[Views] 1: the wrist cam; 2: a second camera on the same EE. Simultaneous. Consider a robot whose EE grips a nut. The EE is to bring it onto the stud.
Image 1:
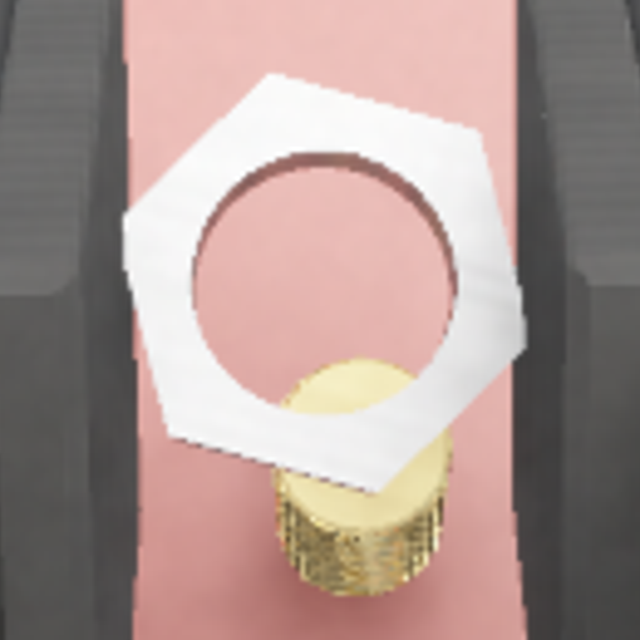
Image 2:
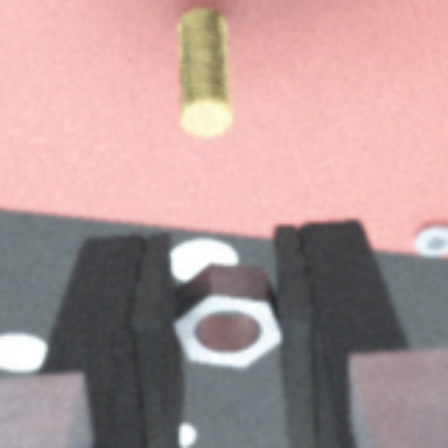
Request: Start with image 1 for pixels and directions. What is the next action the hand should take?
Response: Swing the nut's back end 8 degrees toward the top of the picture, pivoting on its leading end. Move the nut 1.3 mm right. Then slide it straight on.
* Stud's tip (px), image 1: (362, 444)
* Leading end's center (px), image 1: (322, 295)
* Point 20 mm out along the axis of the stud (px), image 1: (368, 322)
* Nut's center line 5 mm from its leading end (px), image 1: (323, 282)
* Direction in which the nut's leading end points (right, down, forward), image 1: [0.00, 0.04, 1.00]
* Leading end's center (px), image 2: (226, 294)
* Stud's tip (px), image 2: (206, 119)
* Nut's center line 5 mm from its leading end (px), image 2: (228, 331)
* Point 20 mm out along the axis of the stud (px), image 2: (212, 260)
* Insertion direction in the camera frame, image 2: [-0.04, -0.85, 0.53]
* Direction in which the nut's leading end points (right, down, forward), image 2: [-0.02, -0.77, 0.64]
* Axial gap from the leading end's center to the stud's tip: 24.5 mm
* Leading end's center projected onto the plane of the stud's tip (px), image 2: (217, 117)
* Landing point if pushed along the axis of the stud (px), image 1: (322, 449)
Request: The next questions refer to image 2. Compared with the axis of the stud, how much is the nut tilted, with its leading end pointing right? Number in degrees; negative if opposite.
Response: 1
